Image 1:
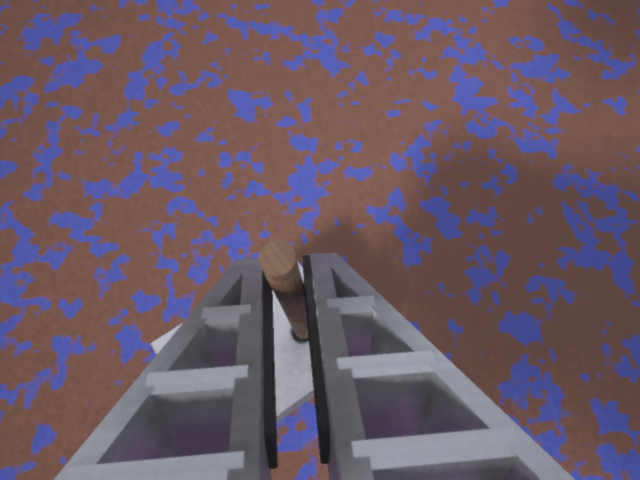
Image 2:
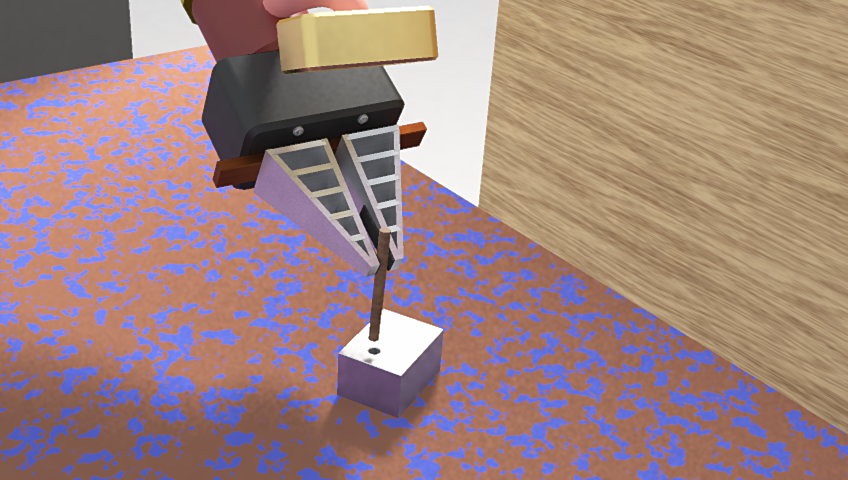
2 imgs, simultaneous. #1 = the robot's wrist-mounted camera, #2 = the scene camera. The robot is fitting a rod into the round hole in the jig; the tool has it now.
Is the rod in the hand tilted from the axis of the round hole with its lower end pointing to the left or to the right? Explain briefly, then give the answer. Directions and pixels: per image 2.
Lower end at (373, 339)
50 mm back along its center line: (383, 243)
If it were straight, that would be at (378, 247)
The difference has a component of 5.4 px to the right
At about 2.23 px/mm, that's 5.4 / 2.23 = 2.4 mm
Its top leans asin(2.4 / 50) = 3° that way, so its lower end points to the left
=> Left

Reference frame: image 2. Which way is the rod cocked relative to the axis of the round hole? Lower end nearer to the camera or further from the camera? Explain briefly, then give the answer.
If it were straight, the rod would be seen about 55° from end-on
It's seen about 59° from end-on
Its top leans 59 - 55 = 4° further from the camera, so its lower end points nearer to the camera
=> Nearer

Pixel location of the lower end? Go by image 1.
(304, 327)

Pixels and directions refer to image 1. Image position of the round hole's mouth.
(302, 331)

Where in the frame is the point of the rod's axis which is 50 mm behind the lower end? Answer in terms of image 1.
(282, 270)

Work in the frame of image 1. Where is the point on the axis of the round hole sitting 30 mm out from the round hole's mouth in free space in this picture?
(303, 299)

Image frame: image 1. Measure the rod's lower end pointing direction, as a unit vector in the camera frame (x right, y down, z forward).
[0.04, 0.35, 0.94]

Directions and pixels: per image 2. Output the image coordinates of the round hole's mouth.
(374, 350)

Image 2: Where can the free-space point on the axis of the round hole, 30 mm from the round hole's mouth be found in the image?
(377, 297)

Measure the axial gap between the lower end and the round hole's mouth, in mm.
6.5 mm

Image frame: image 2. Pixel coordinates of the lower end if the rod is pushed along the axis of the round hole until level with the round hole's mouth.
(372, 350)

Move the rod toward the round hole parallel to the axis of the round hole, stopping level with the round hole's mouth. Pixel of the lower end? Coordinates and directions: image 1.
(303, 333)

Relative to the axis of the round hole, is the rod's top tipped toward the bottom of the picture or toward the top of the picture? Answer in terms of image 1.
Down

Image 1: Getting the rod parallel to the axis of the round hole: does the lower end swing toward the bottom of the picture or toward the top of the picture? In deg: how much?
Down, 3°
